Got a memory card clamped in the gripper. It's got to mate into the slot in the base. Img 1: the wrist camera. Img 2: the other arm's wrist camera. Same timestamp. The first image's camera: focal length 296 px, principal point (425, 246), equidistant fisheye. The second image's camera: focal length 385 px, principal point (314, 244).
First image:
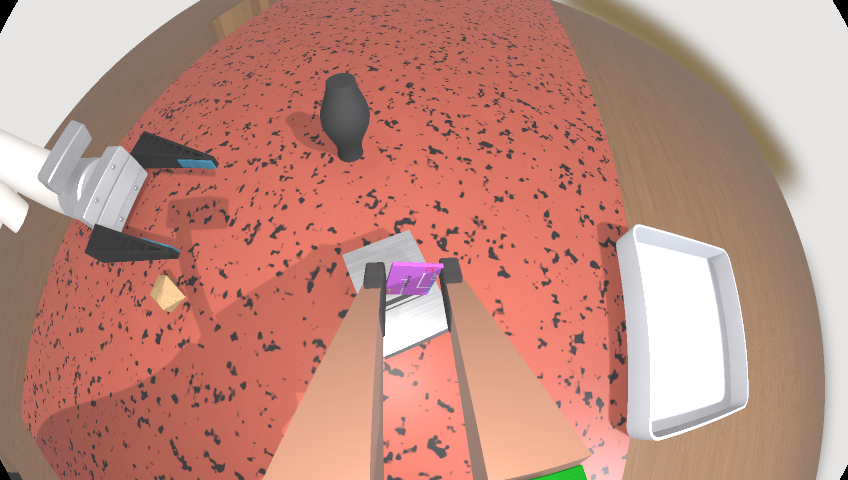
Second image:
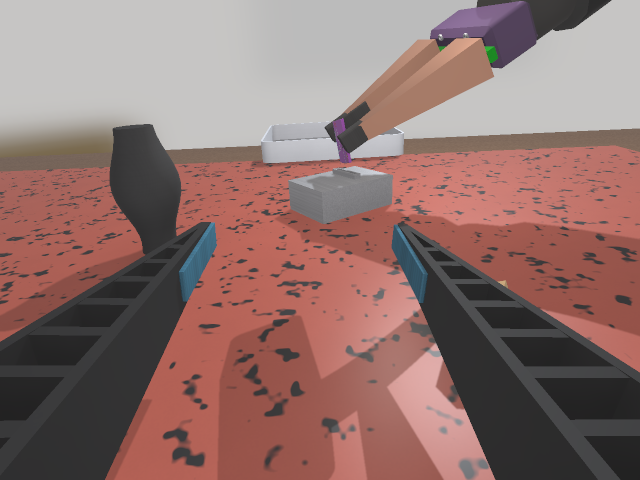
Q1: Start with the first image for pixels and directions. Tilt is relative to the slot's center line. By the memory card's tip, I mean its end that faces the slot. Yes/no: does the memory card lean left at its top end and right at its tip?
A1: no
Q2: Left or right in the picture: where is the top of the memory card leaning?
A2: Right
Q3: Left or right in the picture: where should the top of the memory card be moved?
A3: Left
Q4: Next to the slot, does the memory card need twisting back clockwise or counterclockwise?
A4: counterclockwise
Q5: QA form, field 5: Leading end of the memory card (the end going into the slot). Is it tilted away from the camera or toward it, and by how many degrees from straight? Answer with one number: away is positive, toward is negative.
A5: -8°
